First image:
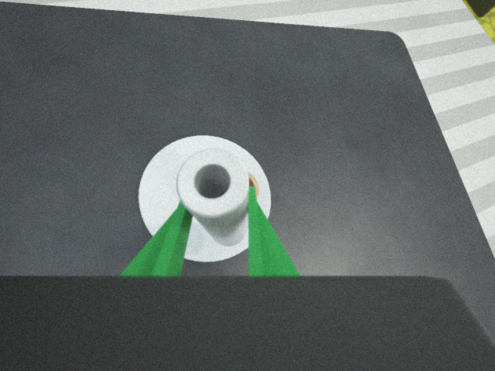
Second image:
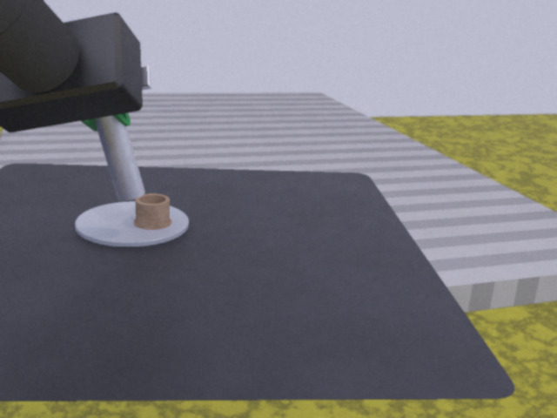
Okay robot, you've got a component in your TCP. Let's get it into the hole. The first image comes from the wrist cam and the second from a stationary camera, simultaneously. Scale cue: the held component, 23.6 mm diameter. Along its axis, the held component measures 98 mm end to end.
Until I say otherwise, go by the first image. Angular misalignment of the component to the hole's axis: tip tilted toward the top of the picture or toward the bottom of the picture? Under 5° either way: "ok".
ok
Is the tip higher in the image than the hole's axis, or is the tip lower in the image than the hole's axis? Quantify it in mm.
lower, 32.0 mm
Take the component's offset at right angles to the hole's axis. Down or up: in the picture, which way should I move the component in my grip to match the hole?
up
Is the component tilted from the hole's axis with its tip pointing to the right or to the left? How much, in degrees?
right, 14°
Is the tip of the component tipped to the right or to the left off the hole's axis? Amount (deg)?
right, 14°
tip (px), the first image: (228, 227)
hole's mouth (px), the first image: (238, 188)
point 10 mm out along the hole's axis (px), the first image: (241, 183)
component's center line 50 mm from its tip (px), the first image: (222, 211)
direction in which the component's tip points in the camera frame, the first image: [0.00, 0.30, 0.95]
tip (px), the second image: (131, 195)
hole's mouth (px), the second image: (152, 199)
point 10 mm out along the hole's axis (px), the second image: (152, 188)
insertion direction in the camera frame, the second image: [-0.05, 0.94, 0.35]
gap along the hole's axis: 14.0 mm
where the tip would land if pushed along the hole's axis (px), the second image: (131, 210)
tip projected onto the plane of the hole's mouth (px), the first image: (224, 231)
